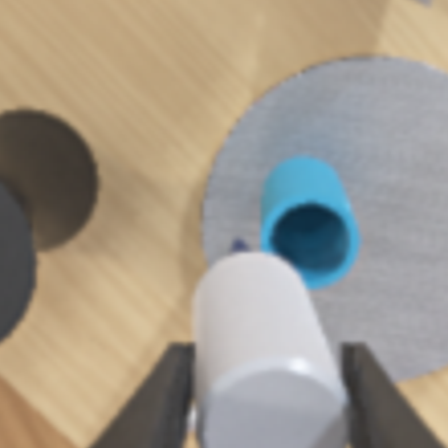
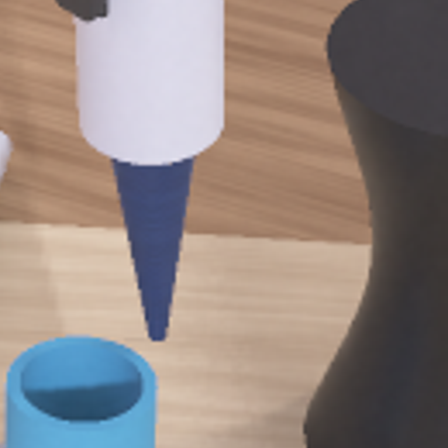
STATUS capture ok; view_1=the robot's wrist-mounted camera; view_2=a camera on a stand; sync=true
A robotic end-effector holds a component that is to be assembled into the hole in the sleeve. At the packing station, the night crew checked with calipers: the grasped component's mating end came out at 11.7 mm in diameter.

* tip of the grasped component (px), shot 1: (238, 243)
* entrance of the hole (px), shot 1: (310, 241)
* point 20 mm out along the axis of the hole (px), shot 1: (315, 273)
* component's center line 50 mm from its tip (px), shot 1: (256, 339)
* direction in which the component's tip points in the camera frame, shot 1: [-0.08, -0.36, 0.93]
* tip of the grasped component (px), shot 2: (157, 335)
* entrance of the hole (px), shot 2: (81, 383)
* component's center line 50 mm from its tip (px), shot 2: (149, 34)
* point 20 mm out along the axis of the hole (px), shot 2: (86, 260)
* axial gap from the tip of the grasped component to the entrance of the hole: 0 mm
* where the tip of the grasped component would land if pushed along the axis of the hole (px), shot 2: (157, 336)
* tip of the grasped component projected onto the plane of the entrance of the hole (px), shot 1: (238, 243)
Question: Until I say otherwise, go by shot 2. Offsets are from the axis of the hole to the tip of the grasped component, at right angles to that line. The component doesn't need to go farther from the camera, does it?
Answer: No, it doesn't.
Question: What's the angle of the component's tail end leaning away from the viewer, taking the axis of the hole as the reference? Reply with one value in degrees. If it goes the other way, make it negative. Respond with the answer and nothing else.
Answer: -3.5
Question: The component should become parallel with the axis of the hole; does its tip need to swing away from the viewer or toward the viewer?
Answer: toward
